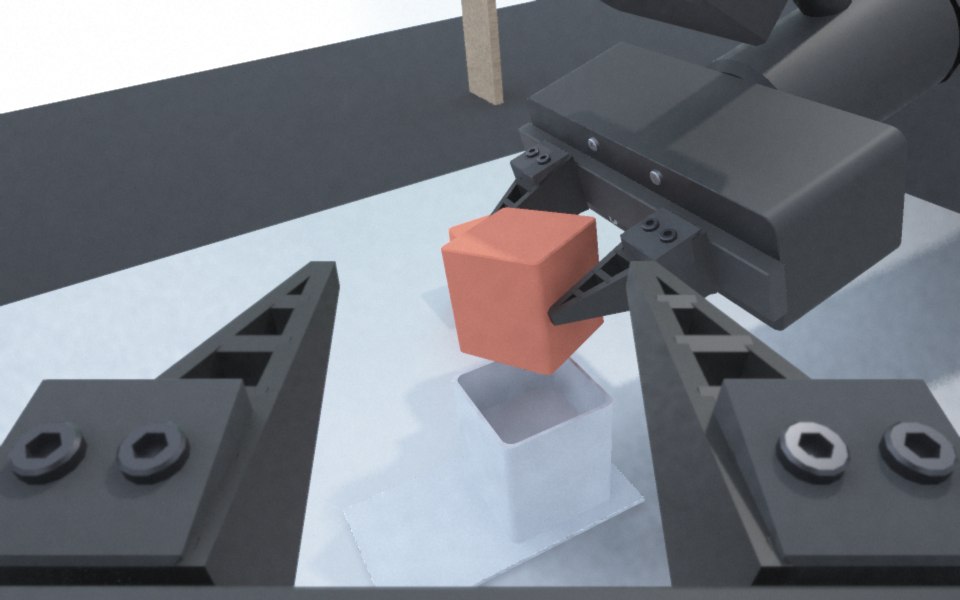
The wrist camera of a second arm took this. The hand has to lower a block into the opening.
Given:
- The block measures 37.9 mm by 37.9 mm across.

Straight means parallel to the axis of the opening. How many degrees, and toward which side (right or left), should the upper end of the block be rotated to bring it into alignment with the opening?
4° to the right

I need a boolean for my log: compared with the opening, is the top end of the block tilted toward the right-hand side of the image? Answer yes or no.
no

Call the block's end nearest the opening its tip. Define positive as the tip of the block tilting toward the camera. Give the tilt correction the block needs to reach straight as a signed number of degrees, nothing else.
-7

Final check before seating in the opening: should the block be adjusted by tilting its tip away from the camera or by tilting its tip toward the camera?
It should be adjusted by tilting its tip 7° away from the camera.

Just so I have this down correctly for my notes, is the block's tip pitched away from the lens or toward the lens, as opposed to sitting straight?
Toward

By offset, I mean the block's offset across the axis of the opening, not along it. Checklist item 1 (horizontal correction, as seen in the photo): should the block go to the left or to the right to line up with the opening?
Left

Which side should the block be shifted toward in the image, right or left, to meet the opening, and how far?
Left, 2 mm

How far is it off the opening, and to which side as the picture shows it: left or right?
2 mm to the right

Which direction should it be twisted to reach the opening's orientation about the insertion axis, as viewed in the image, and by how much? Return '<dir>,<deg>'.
clockwise,28

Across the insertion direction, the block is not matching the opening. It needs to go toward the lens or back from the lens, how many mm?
Toward the lens, 9 mm.

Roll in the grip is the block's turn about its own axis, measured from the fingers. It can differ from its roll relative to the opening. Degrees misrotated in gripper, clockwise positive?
-28°
